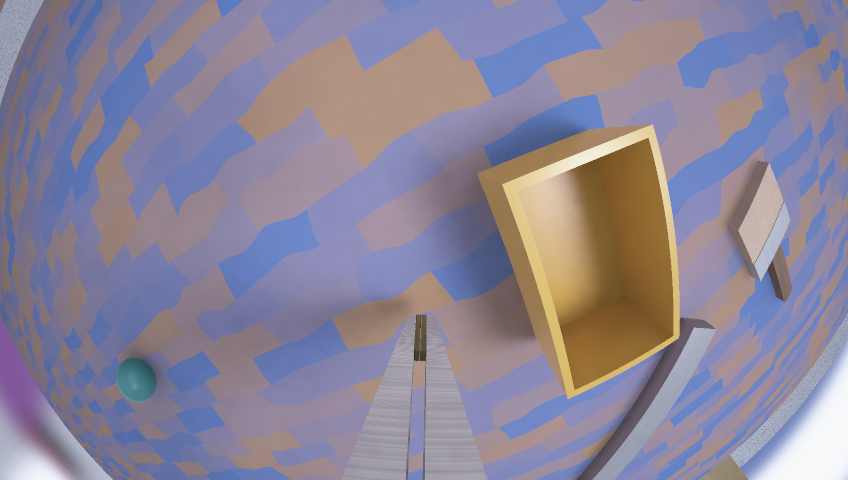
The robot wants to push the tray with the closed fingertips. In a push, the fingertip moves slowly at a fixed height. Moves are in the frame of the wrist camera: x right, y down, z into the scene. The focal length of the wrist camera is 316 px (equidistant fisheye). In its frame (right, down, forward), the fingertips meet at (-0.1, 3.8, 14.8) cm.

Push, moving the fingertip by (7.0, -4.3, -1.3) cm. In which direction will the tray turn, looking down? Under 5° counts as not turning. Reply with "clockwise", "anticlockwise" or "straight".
clockwise

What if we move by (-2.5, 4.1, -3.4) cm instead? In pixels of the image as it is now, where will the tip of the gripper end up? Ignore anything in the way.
(360, 429)
